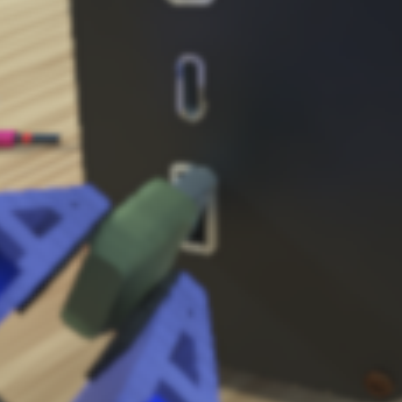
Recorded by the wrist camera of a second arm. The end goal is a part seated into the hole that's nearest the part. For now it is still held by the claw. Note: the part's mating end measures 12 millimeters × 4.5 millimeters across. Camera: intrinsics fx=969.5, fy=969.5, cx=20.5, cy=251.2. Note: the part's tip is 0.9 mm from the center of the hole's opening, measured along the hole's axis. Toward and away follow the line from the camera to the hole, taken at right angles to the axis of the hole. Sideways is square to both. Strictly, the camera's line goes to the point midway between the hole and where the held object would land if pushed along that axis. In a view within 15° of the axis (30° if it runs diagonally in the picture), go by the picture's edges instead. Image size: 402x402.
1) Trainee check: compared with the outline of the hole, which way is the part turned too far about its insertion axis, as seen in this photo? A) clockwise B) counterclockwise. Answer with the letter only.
A
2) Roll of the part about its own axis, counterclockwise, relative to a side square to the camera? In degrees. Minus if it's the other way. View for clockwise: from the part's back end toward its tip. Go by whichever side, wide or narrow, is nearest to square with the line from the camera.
17
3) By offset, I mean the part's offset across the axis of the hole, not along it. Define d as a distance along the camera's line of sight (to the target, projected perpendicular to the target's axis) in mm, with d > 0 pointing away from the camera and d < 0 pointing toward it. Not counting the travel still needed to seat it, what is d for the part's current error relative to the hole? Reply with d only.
-1.3
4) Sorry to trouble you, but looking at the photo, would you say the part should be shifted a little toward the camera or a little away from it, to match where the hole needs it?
away
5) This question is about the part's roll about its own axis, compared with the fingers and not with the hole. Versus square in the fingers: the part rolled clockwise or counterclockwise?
Counterclockwise
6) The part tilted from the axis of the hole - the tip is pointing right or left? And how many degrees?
Right, 1°
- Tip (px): (190, 202)
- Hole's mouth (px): (192, 209)
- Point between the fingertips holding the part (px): (128, 256)
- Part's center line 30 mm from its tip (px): (95, 292)
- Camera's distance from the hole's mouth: 15.3 cm
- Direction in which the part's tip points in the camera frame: [0.54, -0.43, 0.72]
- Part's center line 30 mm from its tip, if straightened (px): (97, 299)
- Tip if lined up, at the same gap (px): (190, 211)
